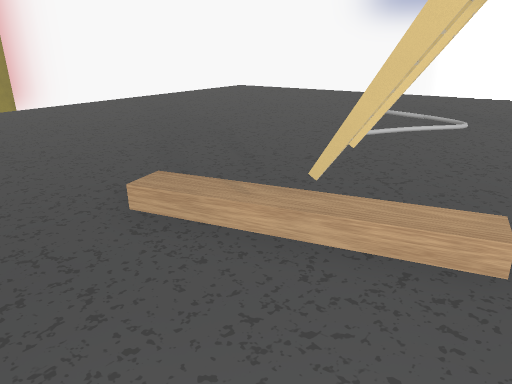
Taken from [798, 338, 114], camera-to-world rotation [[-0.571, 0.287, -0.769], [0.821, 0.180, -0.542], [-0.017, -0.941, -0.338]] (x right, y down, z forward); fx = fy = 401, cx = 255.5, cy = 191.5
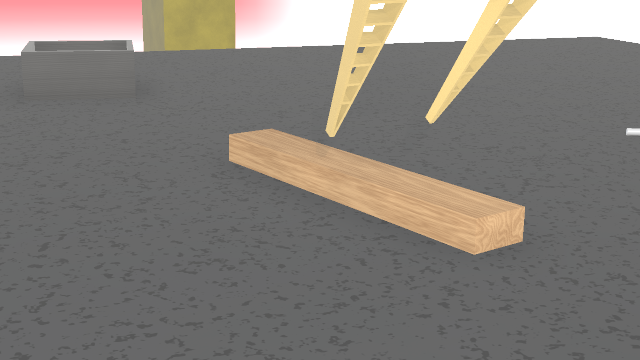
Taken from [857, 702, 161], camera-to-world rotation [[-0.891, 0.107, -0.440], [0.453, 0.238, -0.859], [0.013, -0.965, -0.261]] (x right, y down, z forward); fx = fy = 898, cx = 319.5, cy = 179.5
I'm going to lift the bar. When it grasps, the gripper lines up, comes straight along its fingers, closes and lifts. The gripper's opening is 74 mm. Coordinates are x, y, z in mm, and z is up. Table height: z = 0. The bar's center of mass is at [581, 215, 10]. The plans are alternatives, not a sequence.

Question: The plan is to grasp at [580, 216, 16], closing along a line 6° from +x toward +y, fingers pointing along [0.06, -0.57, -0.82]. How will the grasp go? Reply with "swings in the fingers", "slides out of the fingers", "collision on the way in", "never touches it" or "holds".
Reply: holds

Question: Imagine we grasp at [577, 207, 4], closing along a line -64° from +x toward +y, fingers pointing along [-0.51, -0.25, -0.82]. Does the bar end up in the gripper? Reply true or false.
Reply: false

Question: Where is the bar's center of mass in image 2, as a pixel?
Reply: [354, 180]

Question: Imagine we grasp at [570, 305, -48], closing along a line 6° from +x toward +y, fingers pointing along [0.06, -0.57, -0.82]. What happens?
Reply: A finger hits the table on the way in.

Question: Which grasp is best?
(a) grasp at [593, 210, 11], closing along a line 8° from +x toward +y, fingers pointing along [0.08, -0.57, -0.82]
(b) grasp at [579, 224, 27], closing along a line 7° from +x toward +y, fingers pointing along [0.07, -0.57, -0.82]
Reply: (a)

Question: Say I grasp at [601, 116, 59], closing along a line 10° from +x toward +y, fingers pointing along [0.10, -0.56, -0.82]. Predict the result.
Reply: The fingers miss it, and close on air.
